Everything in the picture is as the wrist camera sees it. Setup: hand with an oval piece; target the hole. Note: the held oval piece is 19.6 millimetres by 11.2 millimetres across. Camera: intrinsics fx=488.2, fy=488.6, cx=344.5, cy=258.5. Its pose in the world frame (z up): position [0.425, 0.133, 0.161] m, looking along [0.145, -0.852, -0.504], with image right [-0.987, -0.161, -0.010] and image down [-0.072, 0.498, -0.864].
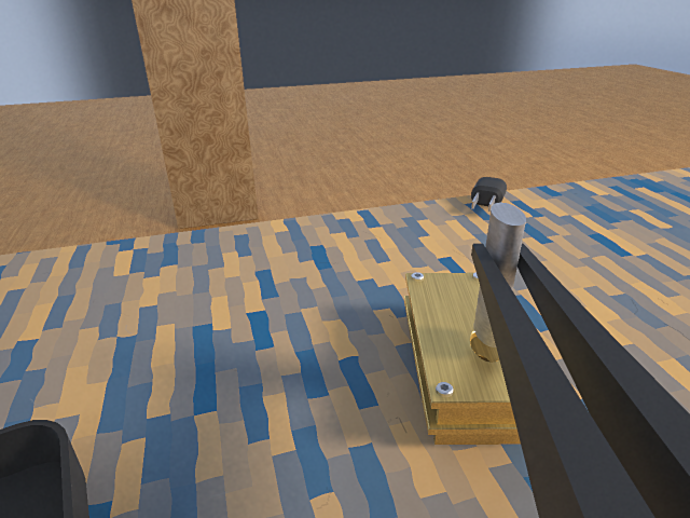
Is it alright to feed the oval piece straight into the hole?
Yes. It's lined up and straight, so guide it straight in.
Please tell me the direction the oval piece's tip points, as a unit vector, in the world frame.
[0.00, 0.00, -1.00]
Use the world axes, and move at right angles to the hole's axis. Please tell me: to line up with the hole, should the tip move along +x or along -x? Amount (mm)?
0.2 mm +x
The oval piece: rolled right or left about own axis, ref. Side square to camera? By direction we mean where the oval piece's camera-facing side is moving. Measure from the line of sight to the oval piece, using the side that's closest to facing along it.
right
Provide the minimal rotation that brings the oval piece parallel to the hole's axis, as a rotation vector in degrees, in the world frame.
[0, 0, 0]
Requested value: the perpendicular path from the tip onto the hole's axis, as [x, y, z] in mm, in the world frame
[0.2, -0.1, 0.0]
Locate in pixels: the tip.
x=488, y=331
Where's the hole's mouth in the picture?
x=485, y=345
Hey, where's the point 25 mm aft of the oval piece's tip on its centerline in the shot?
x=496, y=280
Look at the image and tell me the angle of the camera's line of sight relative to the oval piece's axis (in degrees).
53
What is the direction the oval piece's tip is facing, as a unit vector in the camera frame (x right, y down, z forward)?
[0.02, 0.86, 0.50]
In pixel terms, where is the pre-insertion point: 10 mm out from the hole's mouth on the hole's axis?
x=488, y=326
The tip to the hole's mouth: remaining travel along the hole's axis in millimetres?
7.4 mm
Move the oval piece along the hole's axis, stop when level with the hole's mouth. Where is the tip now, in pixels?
x=485, y=345
